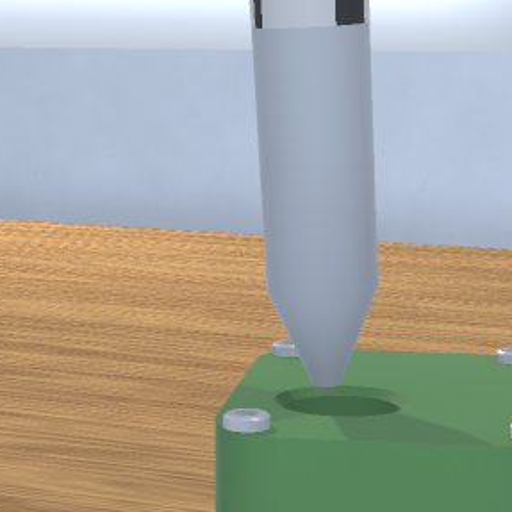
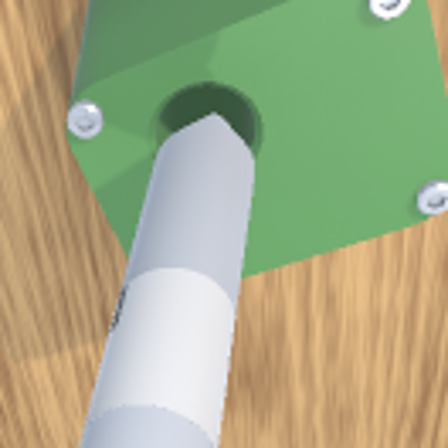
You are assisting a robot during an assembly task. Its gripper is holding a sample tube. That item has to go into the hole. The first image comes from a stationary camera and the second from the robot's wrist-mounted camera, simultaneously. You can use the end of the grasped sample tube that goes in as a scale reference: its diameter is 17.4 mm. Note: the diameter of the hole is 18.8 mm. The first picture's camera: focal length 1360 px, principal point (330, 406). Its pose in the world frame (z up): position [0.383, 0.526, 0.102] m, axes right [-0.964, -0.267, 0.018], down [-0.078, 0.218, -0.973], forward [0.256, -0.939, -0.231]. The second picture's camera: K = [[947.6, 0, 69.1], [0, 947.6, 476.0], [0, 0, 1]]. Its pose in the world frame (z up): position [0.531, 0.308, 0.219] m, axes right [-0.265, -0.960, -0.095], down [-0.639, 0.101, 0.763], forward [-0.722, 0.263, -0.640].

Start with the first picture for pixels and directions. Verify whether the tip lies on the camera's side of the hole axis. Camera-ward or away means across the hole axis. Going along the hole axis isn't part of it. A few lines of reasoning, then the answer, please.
The first picture: tip at (326, 383), hole at (342, 400)
The second picture: tip at (213, 125), hole at (204, 137)
Let g be the gap along the axis, d the offset away from the first picture's camera, and s the offset to the right in the first picture
s ≈ -2.5 mm
In the first picture it looks 2.6 mm out along the axis: 0.97 g + 0.23 d = 2.6
In the second picture it looks 1.5 mm across the axis (right is positive): 0.91 d + 0.42 s = 1.5
Solving: g = 2.0 mm, d = 2.8 mm
=> No
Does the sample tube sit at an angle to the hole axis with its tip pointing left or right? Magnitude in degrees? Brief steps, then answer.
Tip at (326, 383)
50 mm back along its center line: (312, 60)
If it were straight, that would be at (332, 59)
The difference has a component of 20.0 px left
At about 6.7 px/mm, that's 20.0 / 6.7 = 3.0 mm
Its back end leans asin(3.0 / 50) = 3° that way, so its tip points right
=> 3 degrees right
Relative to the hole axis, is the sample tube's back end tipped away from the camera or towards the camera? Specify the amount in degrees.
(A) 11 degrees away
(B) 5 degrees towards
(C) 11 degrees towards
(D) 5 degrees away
B
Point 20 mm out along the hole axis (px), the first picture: (344, 273)
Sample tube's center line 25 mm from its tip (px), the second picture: (198, 201)
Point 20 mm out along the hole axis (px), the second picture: (204, 198)
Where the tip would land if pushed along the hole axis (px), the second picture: (213, 119)
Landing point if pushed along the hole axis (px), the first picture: (326, 395)
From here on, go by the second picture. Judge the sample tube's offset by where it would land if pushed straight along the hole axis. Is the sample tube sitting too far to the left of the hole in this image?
No
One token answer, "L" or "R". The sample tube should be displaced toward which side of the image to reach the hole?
L
